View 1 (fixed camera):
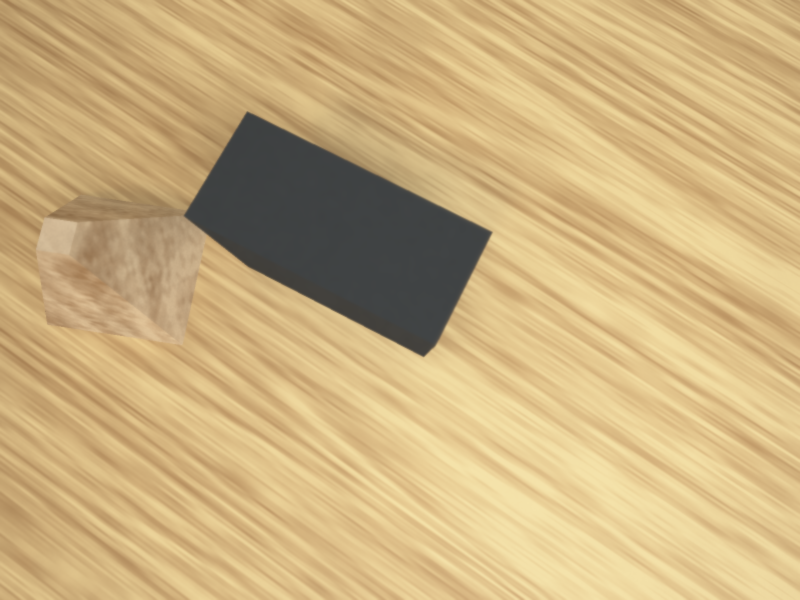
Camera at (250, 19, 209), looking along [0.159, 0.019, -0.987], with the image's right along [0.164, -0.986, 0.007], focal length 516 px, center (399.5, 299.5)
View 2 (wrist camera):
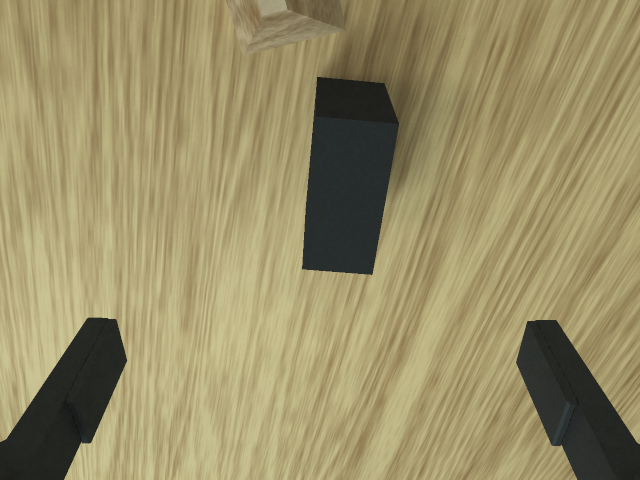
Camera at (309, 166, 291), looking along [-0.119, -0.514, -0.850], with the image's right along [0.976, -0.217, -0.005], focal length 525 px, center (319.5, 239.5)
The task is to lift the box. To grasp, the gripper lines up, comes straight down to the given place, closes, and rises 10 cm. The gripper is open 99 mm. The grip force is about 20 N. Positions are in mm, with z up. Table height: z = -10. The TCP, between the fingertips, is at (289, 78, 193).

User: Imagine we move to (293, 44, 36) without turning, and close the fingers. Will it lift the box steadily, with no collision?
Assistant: Yes.

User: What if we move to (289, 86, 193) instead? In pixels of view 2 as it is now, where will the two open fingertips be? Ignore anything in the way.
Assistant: (109, 315) and (520, 317)

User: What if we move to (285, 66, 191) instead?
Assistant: (129, 366) and (502, 368)

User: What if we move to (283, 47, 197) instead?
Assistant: (144, 432) and (504, 434)

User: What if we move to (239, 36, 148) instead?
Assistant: (85, 360) and (349, 361)
